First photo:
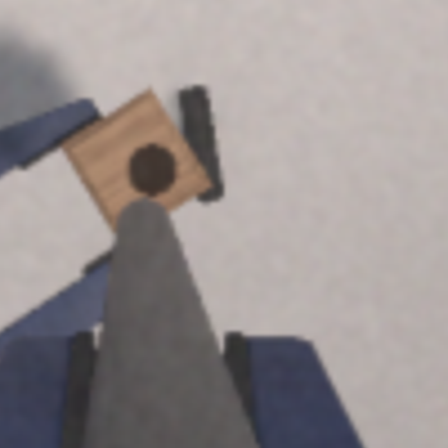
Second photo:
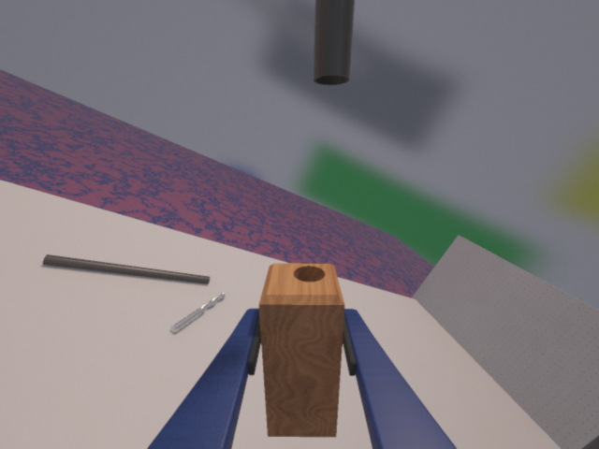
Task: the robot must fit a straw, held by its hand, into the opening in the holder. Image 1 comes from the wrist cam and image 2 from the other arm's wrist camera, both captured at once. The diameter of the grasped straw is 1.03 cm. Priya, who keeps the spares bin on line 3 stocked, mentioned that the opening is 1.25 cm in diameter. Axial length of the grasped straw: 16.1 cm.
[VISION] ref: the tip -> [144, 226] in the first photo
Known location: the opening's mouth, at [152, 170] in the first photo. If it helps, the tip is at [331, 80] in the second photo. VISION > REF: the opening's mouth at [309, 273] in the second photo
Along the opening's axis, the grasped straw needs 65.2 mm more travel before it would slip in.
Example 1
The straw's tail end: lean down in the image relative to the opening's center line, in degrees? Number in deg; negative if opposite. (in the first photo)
0
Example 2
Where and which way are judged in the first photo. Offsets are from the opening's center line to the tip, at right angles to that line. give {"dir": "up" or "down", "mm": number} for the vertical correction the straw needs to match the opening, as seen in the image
{"dir": "up", "mm": 7.3}
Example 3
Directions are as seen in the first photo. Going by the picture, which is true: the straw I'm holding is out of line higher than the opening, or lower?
lower
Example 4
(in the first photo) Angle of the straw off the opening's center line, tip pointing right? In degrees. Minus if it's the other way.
-1
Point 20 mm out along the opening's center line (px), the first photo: [151, 174]
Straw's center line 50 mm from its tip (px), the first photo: [147, 260]
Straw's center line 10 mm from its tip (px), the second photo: [333, 39]
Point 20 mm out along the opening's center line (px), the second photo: [309, 224]
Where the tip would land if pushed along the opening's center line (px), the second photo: [324, 280]
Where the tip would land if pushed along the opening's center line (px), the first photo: [148, 201]
